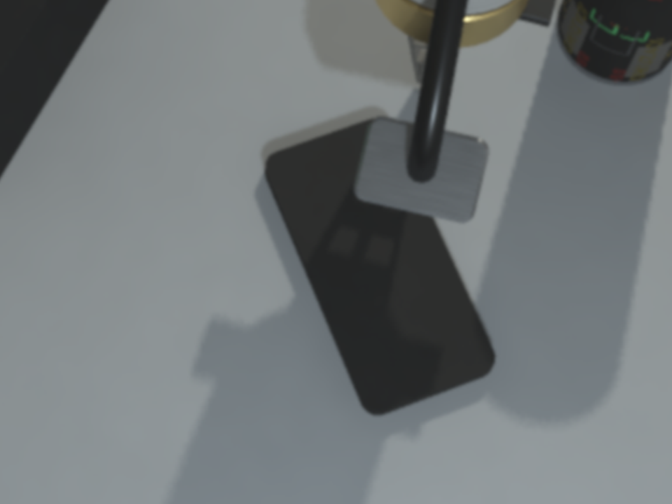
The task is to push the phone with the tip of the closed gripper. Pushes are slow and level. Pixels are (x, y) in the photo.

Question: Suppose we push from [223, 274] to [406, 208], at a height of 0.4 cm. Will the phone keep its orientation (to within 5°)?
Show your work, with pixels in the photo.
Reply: In the photo, it goes mostly right.
The center of mass is at [376, 262].
The push's line passes above the center of mass.
Pushing right, above the center of mass, turns it clockwise.
Answer: No.
